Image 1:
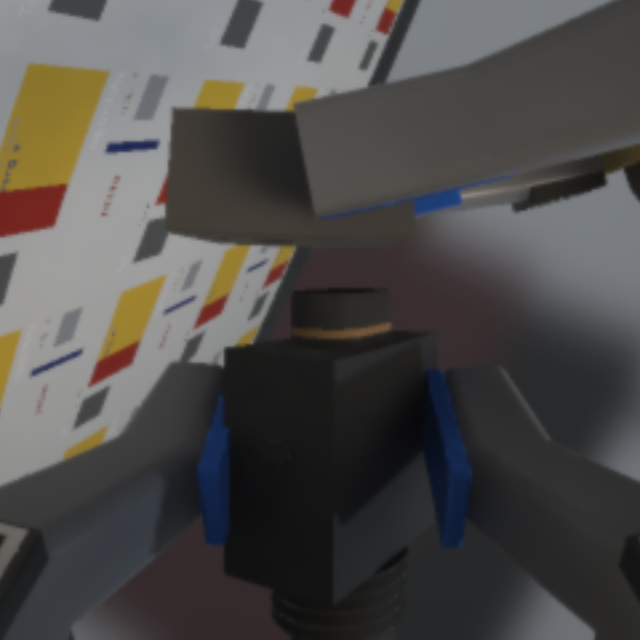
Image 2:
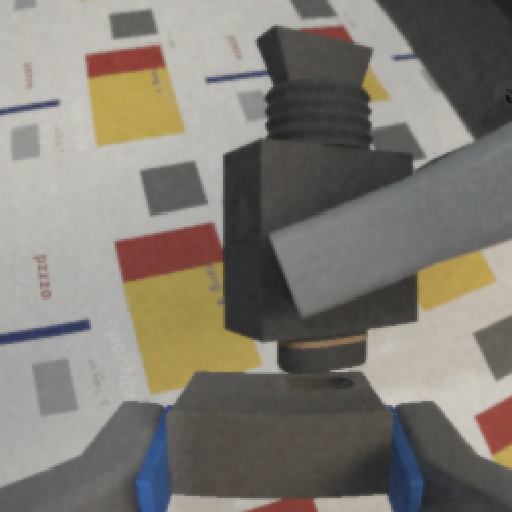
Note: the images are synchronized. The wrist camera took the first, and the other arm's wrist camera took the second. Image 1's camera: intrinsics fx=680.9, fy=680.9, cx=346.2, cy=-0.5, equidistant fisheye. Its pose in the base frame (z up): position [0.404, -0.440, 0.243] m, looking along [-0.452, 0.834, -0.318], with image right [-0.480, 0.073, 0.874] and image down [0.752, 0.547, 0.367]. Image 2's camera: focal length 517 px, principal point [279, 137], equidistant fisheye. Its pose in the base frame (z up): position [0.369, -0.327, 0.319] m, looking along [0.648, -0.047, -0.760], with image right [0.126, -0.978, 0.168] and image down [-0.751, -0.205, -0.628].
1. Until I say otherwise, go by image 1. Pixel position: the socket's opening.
[257, 241]

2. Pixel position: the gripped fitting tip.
[342, 290]

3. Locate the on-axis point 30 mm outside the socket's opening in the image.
[253, 449]

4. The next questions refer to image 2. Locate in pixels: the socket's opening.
[310, 383]

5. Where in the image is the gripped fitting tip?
[323, 365]

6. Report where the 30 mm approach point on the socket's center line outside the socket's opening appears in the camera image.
[310, 237]

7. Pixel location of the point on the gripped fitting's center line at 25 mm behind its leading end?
[321, 227]

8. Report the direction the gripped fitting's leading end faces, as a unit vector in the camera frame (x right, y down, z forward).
[0.01, 0.98, -0.21]

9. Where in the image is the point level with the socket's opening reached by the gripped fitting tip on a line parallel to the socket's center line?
[323, 399]

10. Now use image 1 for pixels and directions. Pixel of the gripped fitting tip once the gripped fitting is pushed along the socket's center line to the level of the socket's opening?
[343, 243]

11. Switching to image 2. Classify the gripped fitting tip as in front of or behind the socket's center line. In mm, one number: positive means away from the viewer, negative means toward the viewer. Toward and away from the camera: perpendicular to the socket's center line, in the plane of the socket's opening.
-11.6

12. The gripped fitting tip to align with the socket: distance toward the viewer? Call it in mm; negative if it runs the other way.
-11.6

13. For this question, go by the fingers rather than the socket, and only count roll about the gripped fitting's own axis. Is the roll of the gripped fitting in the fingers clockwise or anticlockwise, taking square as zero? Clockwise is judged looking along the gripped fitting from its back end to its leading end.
anticlockwise

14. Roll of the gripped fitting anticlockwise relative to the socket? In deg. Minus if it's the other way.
29

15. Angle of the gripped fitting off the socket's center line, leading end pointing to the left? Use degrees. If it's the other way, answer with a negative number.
-1

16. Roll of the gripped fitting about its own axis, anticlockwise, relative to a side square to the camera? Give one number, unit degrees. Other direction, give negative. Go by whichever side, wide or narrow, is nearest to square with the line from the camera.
33
